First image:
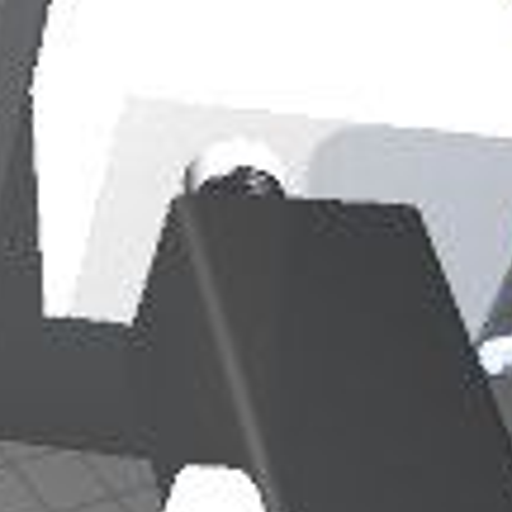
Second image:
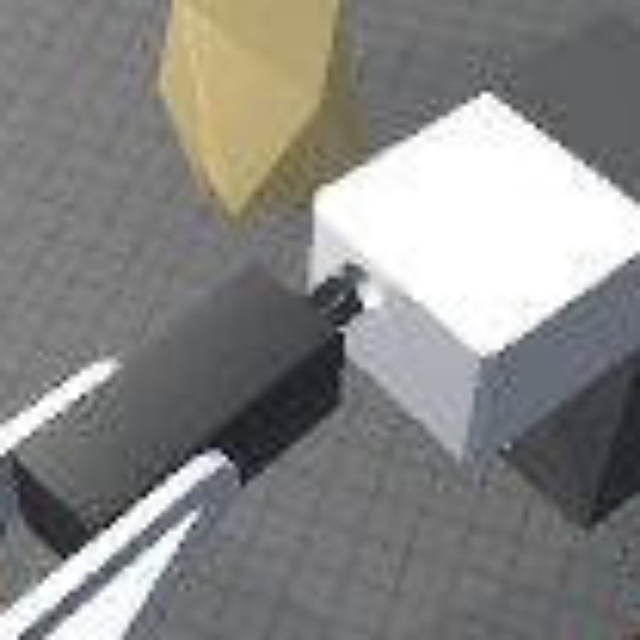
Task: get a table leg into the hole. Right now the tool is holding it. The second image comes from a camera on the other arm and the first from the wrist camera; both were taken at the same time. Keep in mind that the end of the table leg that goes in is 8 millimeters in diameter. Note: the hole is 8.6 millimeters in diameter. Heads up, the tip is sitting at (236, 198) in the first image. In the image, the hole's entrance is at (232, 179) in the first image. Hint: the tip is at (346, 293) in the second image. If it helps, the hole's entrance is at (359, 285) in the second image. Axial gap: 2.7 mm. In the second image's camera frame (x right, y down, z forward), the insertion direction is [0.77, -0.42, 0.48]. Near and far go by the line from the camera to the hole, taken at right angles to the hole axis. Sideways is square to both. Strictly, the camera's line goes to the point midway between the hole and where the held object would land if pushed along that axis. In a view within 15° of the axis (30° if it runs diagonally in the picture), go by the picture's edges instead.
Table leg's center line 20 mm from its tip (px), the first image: (289, 360)
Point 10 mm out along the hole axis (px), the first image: (247, 250)
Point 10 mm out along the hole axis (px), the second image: (311, 315)
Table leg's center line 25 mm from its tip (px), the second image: (233, 385)
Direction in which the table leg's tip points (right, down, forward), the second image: [0.70, -0.49, 0.51]
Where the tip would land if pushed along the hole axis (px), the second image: (359, 285)
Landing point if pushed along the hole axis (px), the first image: (233, 179)
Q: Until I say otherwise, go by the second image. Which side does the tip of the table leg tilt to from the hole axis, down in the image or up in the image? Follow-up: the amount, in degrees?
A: 6 degrees up
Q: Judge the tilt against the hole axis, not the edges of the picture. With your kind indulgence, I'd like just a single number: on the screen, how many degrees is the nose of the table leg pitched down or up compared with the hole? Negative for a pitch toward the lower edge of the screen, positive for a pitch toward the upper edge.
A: +6°
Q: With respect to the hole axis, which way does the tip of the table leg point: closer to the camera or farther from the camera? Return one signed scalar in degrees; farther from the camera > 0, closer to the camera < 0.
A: 1
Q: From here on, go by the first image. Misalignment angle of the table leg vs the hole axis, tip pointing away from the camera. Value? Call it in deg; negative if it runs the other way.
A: -4
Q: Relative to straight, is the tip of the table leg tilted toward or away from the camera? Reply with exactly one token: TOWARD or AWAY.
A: TOWARD
